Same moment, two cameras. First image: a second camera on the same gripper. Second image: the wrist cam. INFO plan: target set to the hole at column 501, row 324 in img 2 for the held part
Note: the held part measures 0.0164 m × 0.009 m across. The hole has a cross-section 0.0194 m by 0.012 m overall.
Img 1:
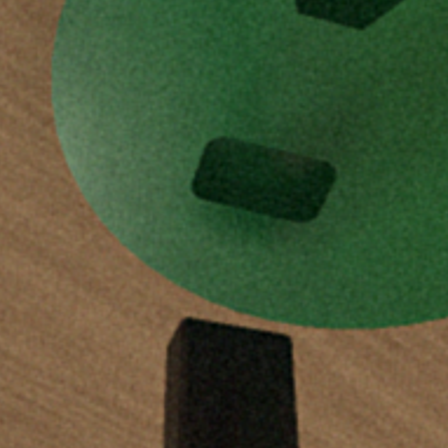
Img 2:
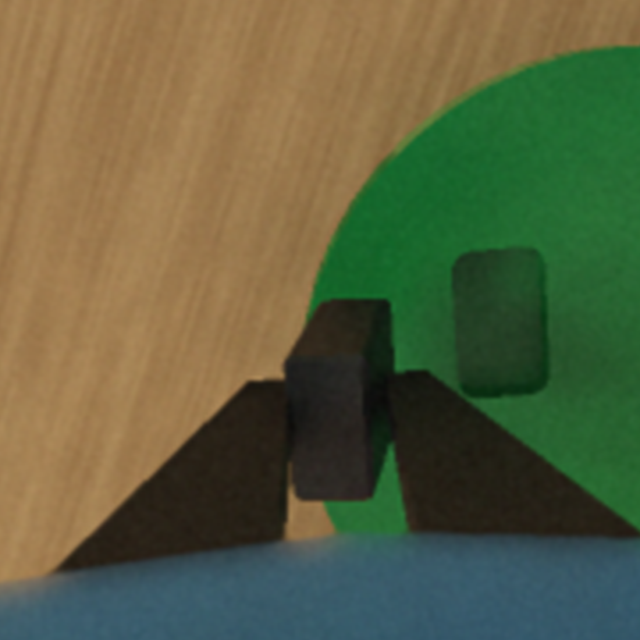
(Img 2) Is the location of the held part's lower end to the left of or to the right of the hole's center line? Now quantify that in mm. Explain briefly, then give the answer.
Leading end at [358, 363], hole at [501, 324]
Gap along the axis ≈ 13.1 mm
Pushed straight in, it lands at [355, 341]
Its miss has a component of 145.1 px left
Scale that way ≈ 7.74 px/mm
Offset = 145.1 / 7.74 = 18.7 mm
Answer: 18.7 mm left

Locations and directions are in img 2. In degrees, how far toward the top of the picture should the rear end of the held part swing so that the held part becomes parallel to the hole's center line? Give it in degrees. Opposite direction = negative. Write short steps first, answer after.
Leading end at [358, 363]
20 mm back along its center line: [334, 417]
If it were straight, that would be at [363, 404]
The difference has a component of 13.8 px toward the bottom of the picture
At about 8.92 px/mm, that's 13.8 / 8.92 = 1.5 mm
Its rear end leans asin(1.5 / 20) = 4° that way, so its leading end points toward the top of the picture
Answer: 4

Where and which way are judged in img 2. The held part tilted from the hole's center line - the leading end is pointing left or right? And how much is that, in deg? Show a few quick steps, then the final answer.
Leading end at [358, 363]
20 mm back along its center line: [334, 417]
If it were straight, that would be at [363, 404]
The difference has a component of 28.3 px left
At about 9.21 px/mm, that's 28.3 / 9.21 = 3.1 mm
Its rear end leans asin(3.1 / 20) = 9° that way, so its leading end points right
Answer: 9 degrees right

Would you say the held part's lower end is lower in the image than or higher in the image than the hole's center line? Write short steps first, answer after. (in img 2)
Leading end at [358, 363], hole at [501, 324]
Gap along the axis ≈ 13.1 mm
Pushed straight in, it lands at [355, 341]
Its miss has a component of 17.7 px toward the bottom of the picture
Scale that way ≈ 7.62 px/mm
Offset = 17.7 / 7.62 = 2.3 mm
Answer: Lower

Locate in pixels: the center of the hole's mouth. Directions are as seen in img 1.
[263, 180]

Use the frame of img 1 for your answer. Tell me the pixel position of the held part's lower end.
[229, 339]

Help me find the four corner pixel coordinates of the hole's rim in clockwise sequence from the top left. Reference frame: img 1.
[210, 132], [342, 165], [313, 226], [186, 196]

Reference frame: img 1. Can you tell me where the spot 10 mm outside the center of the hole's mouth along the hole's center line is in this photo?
[265, 228]

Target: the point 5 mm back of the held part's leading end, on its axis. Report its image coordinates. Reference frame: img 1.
[229, 371]

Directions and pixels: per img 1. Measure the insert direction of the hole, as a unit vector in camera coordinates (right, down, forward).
[0.00, -0.56, 0.83]

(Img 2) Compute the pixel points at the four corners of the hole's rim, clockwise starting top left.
[450, 252], [544, 244], [550, 393], [459, 400]

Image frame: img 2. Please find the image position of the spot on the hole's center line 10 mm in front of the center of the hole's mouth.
[510, 339]

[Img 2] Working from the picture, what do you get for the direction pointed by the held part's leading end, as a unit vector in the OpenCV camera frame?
[0.16, -0.36, 0.92]

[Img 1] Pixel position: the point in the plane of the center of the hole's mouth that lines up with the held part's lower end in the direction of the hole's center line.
[229, 274]

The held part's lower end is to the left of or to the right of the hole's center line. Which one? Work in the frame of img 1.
Left

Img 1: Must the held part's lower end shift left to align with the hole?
No
